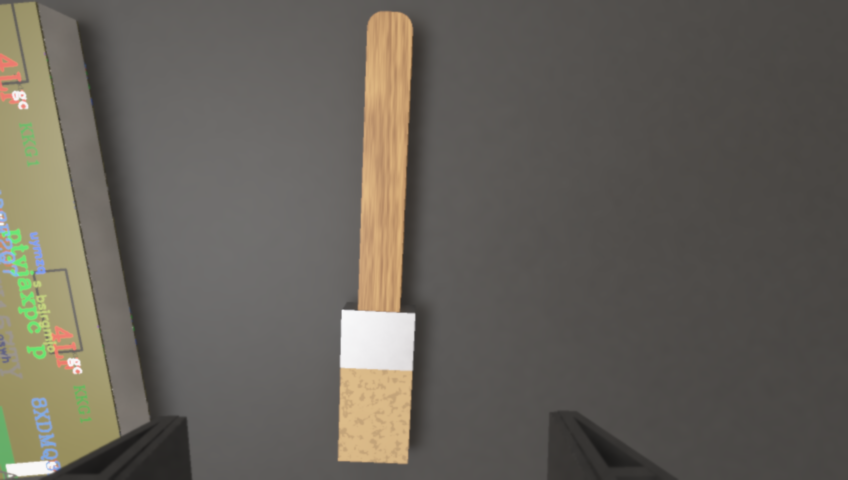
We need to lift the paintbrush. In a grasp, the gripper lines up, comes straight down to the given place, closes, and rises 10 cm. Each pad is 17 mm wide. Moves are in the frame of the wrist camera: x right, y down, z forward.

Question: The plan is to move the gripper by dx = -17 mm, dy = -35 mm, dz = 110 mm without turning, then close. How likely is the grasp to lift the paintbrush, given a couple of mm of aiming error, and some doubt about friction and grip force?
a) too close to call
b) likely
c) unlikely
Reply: b
